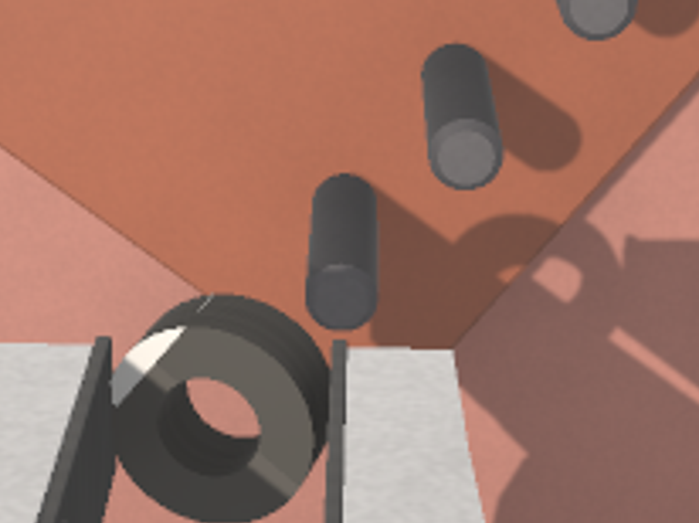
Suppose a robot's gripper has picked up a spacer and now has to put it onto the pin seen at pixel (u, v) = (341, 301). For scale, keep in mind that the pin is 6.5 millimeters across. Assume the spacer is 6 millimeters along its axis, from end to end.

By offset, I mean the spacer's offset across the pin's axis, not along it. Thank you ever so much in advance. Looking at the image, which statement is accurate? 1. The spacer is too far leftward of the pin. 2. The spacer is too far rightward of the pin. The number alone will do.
1

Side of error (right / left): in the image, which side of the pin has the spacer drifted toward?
Left

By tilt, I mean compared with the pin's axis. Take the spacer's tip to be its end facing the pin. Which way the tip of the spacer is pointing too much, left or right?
It points too much to the right.

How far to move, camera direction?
9.6 mm away from the camera.

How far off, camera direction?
9.6 mm too close to the camera.

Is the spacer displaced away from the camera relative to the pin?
No
